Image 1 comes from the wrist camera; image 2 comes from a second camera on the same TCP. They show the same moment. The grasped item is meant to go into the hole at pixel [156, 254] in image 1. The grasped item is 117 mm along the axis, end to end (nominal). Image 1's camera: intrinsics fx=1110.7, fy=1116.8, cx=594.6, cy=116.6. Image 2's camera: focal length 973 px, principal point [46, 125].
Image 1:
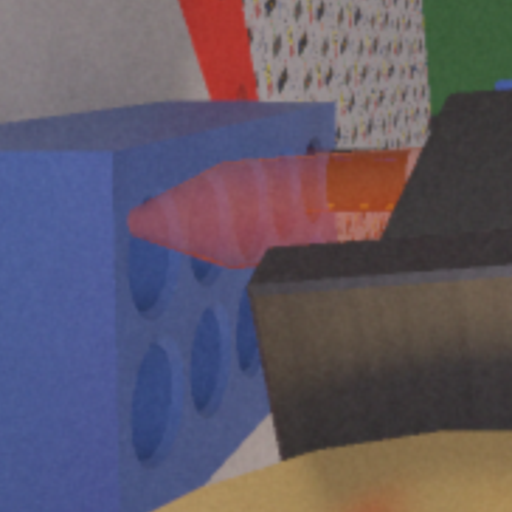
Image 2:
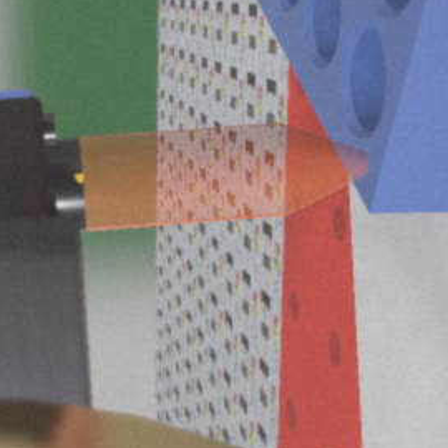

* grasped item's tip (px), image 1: [133, 222]
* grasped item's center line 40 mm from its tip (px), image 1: [357, 205]
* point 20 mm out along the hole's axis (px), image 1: [258, 255]
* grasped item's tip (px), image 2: [365, 162]
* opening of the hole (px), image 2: [361, 80]
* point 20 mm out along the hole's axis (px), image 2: [269, 81]
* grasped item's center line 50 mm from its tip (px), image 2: [120, 181]
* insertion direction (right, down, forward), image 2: [1.00, -0.02, 0.06]
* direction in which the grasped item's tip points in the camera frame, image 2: [1.00, -0.08, 0.00]
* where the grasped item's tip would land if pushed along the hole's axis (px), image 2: [380, 162]
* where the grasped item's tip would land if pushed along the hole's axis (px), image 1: [116, 222]
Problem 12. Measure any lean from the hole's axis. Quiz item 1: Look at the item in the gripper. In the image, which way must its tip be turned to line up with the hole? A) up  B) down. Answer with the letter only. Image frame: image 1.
A
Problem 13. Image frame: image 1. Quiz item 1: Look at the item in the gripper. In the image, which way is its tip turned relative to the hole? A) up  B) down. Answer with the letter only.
B
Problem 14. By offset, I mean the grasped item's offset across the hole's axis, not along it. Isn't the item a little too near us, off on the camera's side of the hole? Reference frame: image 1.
Yes
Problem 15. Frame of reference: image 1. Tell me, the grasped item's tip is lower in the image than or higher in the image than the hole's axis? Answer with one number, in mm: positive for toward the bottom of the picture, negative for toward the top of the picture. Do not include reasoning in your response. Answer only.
-5.8
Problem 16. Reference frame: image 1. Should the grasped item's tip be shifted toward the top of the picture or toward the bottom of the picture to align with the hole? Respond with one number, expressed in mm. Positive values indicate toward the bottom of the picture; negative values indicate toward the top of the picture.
5.8
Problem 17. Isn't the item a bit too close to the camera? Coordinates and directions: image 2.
Yes
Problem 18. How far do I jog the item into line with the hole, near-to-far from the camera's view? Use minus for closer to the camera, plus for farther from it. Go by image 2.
+9.2 mm
